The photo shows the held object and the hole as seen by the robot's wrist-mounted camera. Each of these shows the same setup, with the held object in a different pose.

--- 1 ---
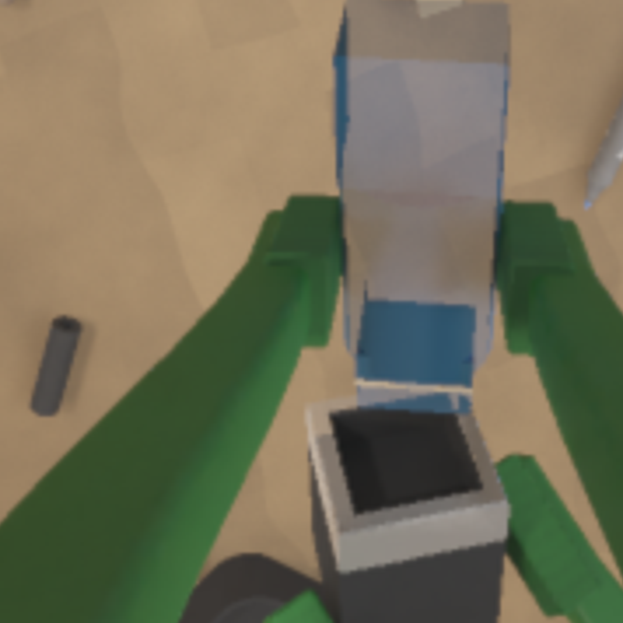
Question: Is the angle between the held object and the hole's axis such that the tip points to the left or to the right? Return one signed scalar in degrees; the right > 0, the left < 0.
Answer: 0

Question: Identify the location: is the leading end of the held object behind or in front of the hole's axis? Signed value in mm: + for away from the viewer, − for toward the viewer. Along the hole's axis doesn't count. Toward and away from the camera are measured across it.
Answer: 2

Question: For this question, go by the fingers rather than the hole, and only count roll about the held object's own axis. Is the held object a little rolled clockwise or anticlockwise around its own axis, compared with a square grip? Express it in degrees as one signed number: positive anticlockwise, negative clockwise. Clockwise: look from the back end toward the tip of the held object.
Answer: -3

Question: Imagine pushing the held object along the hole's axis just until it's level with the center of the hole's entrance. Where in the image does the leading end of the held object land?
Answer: (415, 438)

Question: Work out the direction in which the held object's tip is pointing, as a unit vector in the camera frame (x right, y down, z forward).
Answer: [0.01, 0.84, 0.54]

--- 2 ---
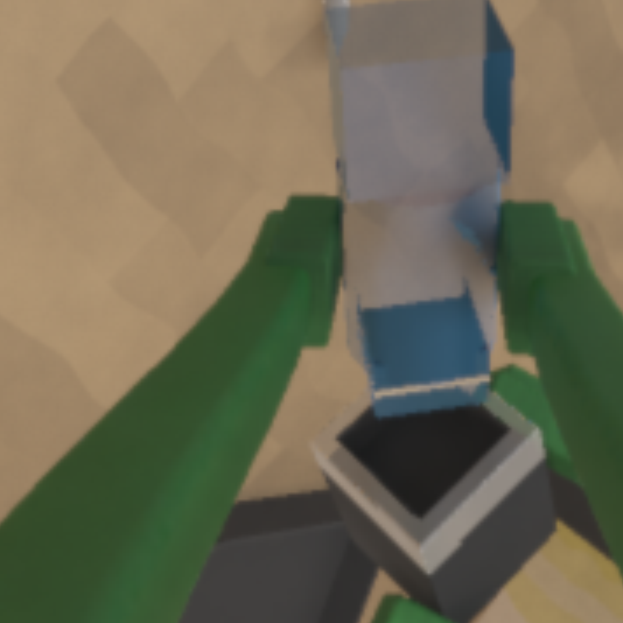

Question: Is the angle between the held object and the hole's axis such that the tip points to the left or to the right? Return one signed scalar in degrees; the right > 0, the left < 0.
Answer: -11

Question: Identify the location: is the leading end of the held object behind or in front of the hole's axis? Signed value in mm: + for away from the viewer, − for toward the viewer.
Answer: 2

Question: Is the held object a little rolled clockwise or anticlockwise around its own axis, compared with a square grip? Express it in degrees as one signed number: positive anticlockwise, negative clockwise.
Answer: 12

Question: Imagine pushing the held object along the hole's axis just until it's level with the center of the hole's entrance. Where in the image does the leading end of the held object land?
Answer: (434, 417)

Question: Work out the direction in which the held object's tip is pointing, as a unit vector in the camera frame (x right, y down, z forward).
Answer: [0.03, 0.84, 0.53]

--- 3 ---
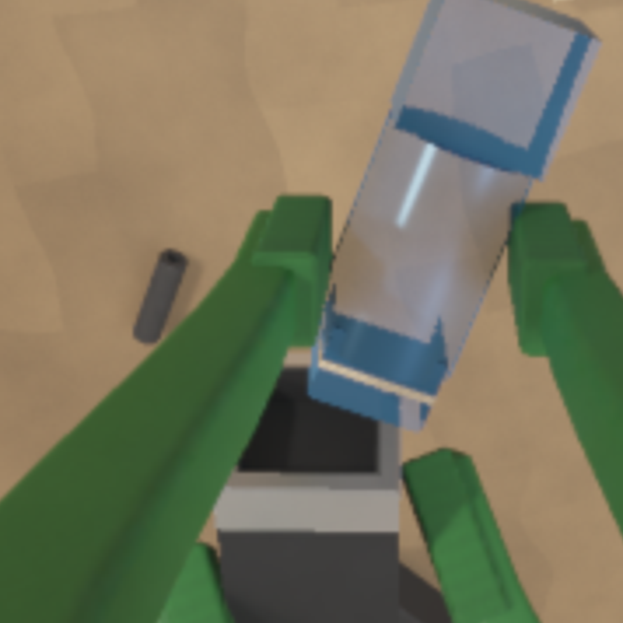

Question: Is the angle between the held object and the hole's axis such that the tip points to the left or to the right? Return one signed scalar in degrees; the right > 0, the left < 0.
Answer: -22

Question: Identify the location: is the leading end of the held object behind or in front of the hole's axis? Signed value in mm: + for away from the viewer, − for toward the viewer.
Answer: 0

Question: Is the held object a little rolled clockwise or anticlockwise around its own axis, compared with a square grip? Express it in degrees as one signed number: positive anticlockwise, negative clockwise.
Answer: 4

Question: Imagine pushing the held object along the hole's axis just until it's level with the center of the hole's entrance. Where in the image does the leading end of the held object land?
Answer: (363, 418)

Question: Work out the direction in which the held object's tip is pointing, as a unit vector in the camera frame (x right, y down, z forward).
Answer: [-0.35, 0.91, 0.21]

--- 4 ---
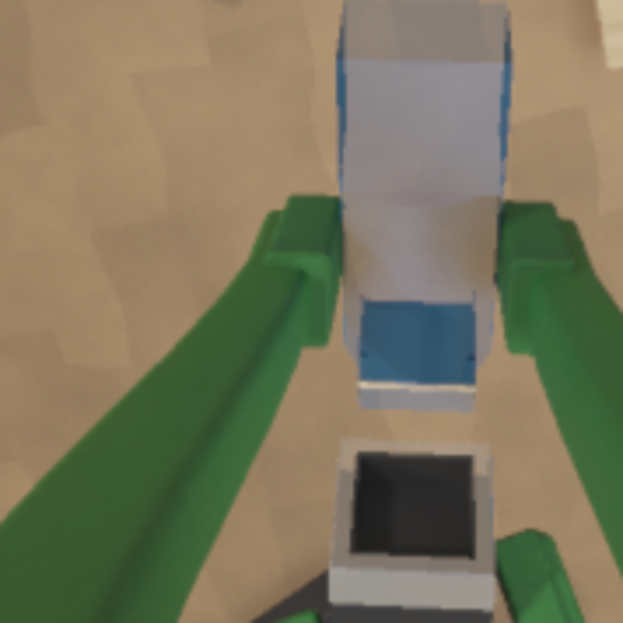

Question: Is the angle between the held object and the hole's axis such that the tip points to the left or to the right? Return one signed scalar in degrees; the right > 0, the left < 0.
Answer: 0

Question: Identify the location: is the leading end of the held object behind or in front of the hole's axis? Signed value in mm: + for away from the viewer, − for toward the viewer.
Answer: 0

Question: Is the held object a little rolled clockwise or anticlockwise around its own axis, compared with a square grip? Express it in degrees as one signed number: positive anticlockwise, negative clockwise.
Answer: 0

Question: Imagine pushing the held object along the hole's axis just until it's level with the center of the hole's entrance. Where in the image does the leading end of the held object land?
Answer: (413, 502)

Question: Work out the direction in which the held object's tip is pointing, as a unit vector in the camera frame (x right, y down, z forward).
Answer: [0.01, 0.84, 0.54]

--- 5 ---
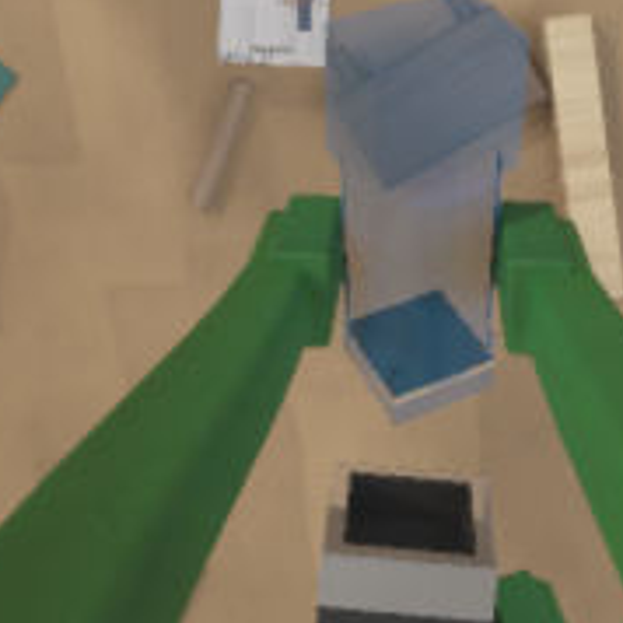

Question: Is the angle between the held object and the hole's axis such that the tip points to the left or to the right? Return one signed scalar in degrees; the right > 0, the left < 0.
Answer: 3

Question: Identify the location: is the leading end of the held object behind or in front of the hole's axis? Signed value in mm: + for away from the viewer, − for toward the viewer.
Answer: -2

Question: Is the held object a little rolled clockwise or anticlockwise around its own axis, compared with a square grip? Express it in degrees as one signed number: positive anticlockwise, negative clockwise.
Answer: 29

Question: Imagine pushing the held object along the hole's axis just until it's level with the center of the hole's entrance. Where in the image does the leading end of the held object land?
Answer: (402, 519)

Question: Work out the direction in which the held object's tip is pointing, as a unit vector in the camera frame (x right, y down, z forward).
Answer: [0.01, 0.84, 0.54]

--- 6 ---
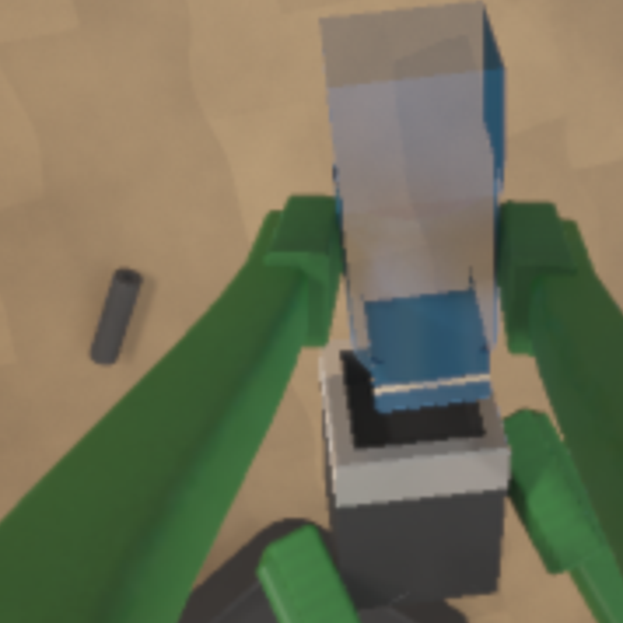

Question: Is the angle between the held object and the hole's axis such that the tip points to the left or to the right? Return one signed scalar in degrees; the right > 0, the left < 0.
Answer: 3

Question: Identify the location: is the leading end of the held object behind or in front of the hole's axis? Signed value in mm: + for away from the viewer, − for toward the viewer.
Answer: -1

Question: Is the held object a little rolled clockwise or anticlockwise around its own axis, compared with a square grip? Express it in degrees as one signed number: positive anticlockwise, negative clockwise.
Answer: 9

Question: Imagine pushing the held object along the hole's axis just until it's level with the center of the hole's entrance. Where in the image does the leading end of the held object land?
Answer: (424, 396)

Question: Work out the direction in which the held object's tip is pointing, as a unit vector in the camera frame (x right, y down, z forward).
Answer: [0.06, 0.80, 0.59]

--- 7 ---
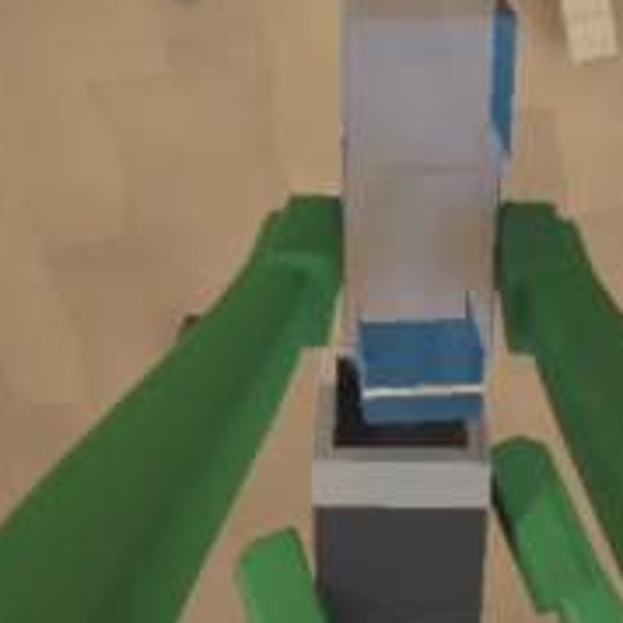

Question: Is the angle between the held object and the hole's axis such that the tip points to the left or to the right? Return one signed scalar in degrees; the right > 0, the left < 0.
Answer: 0

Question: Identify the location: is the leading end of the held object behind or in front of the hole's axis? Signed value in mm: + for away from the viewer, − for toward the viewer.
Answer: -5

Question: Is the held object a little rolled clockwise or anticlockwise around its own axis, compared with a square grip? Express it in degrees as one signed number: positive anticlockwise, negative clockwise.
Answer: 8

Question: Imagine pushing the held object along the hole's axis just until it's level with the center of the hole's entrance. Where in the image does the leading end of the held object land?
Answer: (415, 425)

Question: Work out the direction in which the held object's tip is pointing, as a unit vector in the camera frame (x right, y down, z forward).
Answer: [-0.01, 0.93, 0.36]

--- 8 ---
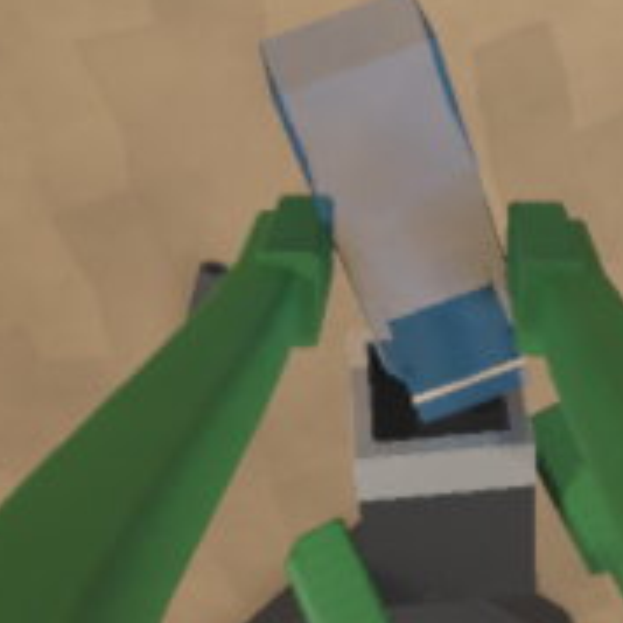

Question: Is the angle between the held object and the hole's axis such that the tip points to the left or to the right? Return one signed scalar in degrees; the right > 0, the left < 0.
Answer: 12

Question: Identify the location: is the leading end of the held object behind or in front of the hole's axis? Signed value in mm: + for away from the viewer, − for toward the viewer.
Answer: 1

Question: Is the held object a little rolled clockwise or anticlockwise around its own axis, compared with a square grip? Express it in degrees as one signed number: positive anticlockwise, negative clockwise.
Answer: 14

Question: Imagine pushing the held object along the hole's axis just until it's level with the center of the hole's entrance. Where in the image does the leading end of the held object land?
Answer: (464, 378)

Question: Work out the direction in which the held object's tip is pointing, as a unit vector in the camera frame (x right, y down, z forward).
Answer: [0.29, 0.81, 0.51]
